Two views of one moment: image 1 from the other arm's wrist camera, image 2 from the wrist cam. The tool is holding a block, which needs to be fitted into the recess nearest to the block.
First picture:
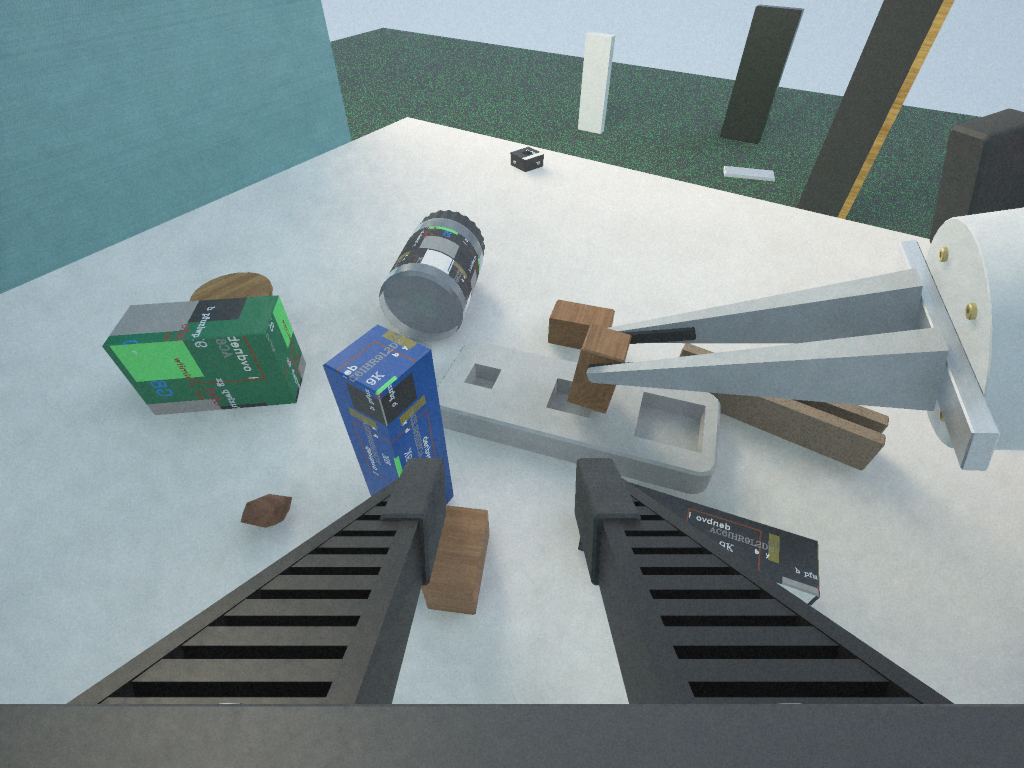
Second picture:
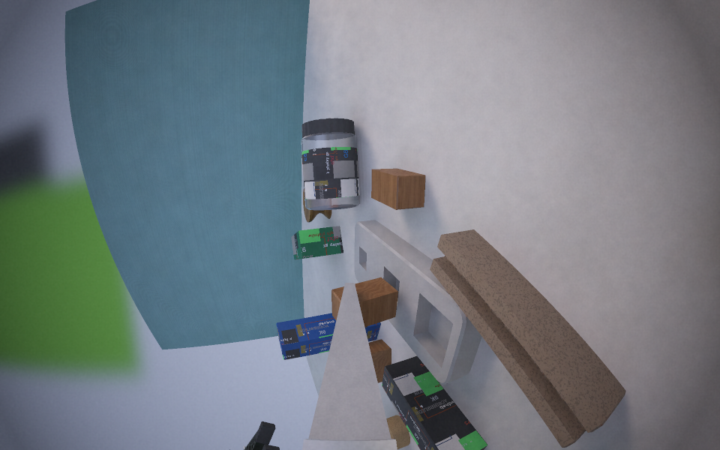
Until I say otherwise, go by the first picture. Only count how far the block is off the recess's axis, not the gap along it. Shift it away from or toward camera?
Away
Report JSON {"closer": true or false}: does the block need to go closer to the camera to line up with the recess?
{"closer": false}
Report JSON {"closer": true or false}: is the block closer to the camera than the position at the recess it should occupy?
{"closer": true}
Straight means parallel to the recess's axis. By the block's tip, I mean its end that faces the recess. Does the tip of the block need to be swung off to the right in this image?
Yes.
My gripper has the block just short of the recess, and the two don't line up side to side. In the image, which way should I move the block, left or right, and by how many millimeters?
Left, 8.4 mm
